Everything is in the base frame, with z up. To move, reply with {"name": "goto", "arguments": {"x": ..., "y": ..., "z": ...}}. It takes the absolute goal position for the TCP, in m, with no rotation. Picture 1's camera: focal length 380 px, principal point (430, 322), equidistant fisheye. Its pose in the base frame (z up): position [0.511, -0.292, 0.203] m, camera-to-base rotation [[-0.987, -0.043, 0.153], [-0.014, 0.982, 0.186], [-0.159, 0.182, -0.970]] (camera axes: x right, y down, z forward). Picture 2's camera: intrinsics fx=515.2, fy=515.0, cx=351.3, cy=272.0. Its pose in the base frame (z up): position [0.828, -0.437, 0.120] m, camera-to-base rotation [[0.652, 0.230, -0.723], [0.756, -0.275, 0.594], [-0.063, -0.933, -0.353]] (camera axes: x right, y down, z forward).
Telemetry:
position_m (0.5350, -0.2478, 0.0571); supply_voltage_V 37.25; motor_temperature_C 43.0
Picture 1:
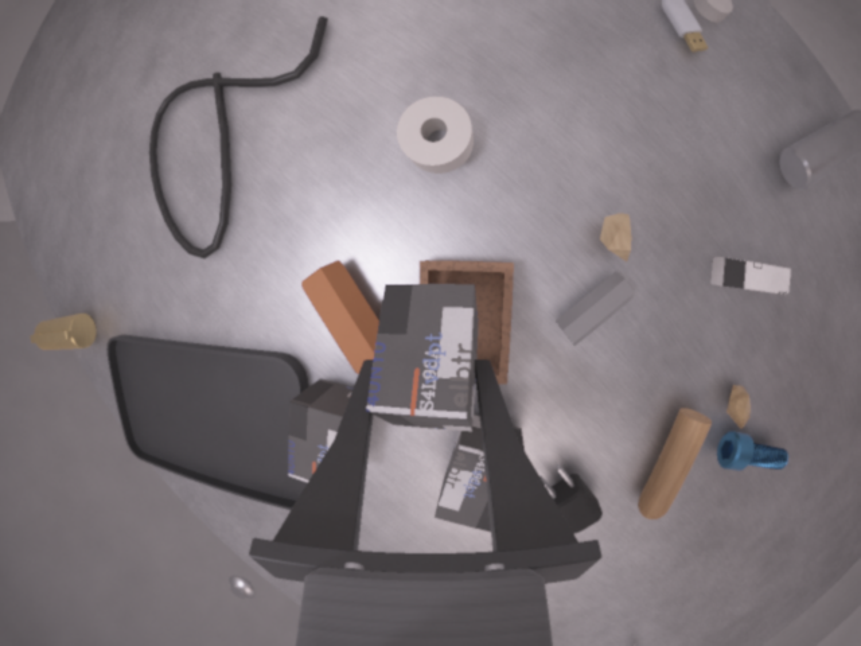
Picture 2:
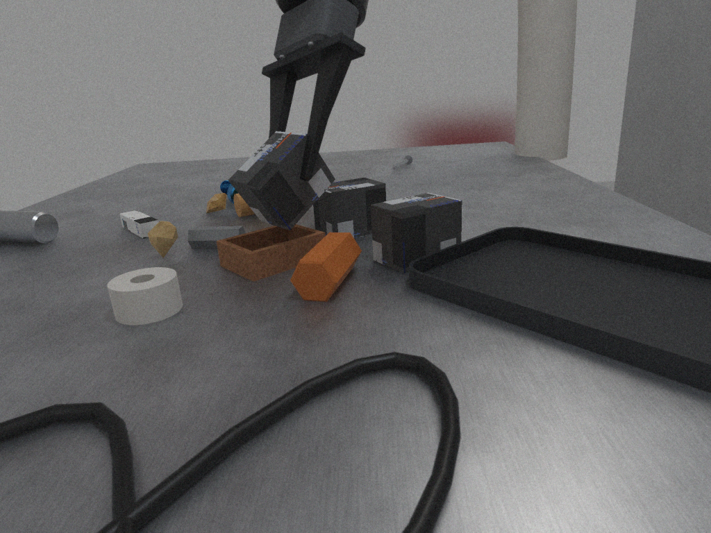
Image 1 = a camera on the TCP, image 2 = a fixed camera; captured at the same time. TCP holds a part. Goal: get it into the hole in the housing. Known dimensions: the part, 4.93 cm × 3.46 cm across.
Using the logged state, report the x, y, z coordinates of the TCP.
(0.5350, -0.2478, 0.0571)
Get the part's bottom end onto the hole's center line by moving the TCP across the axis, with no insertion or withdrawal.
{"name": "goto", "arguments": {"x": 0.5251, "y": -0.2671, "z": 0.0571}}
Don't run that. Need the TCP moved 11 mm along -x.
{"name": "goto", "arguments": {"x": 0.5240, "y": -0.2478, "z": 0.0571}}
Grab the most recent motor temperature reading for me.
43.0 C
